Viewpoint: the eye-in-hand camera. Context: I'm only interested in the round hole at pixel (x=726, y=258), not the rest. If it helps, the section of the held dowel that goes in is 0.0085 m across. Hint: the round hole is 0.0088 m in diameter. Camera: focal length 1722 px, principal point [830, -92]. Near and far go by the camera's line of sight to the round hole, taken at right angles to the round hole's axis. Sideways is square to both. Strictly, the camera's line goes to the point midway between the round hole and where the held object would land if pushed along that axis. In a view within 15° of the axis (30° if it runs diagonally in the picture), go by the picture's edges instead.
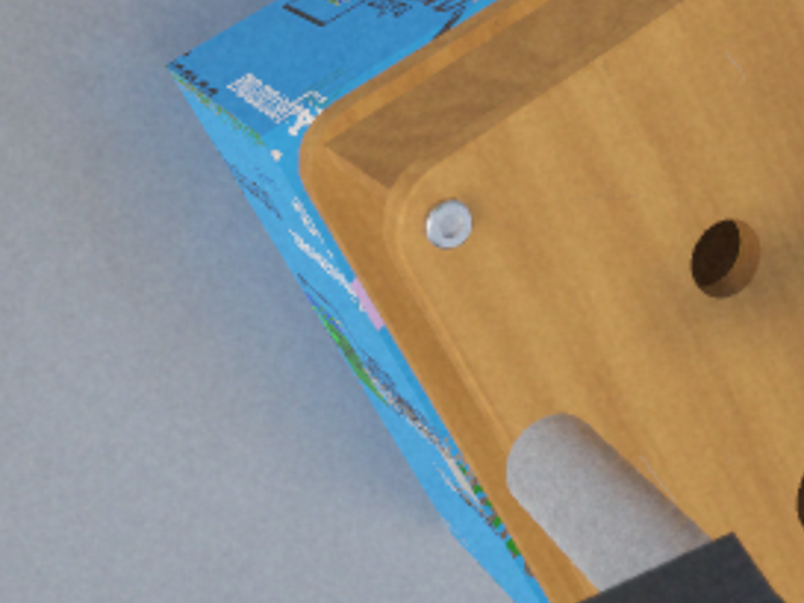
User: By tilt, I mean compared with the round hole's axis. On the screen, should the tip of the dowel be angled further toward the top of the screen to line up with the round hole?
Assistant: No

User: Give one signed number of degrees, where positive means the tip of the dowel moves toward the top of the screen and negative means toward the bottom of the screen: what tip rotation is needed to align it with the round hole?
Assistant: -2

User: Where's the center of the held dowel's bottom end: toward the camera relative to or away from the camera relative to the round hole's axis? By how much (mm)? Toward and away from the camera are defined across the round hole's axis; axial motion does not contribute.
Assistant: Toward, 21.2 mm

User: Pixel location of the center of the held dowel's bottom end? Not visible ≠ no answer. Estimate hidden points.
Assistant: [549, 458]

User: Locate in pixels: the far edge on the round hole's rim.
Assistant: [753, 277]

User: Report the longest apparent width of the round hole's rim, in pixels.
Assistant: 82 px

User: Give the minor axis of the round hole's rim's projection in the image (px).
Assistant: 66 px

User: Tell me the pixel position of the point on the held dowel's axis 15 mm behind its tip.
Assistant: [624, 534]

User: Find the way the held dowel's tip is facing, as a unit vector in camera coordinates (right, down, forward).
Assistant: [-0.53, -0.13, 0.84]

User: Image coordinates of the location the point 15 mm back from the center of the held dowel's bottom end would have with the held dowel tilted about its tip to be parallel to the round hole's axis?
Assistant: [627, 526]

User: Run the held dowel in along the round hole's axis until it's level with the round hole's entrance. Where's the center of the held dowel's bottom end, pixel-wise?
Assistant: [445, 367]
